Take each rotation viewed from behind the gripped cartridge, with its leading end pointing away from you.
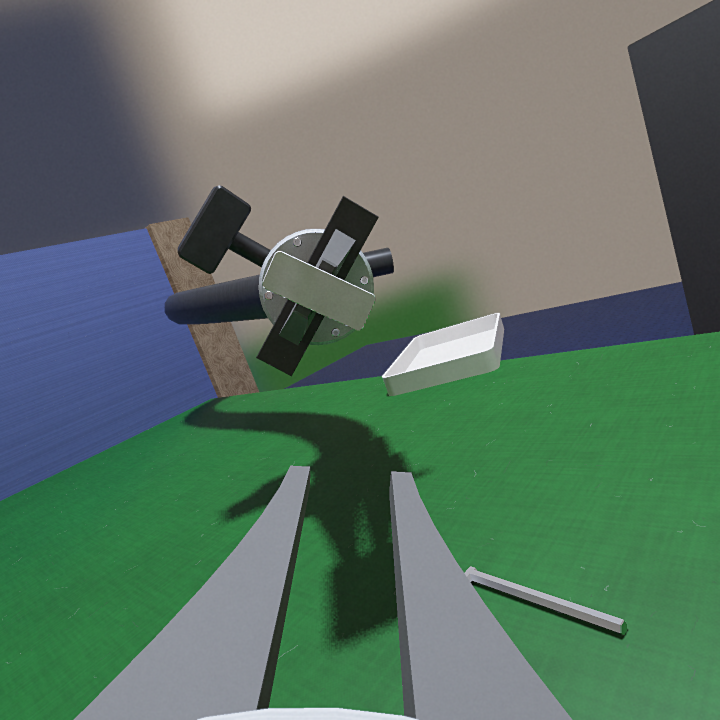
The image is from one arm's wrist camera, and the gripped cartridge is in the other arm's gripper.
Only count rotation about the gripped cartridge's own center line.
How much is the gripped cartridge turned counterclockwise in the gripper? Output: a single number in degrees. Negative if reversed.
-4

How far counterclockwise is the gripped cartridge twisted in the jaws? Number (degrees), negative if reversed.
-4
